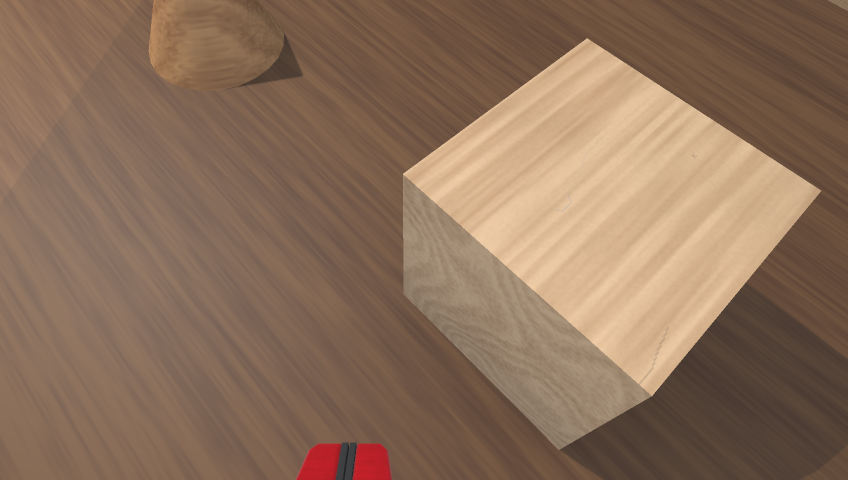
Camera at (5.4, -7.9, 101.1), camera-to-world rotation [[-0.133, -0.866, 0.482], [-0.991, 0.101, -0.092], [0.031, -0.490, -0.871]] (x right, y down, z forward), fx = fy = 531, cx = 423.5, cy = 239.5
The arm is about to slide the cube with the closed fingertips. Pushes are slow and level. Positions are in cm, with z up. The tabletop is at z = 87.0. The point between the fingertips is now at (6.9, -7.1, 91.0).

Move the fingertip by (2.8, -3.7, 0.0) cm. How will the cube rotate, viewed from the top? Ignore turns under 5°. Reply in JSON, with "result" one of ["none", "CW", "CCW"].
{"result": "none"}

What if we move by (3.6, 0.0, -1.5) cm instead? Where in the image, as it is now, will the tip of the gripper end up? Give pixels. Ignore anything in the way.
(345, 299)

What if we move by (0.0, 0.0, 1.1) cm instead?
(343, 441)
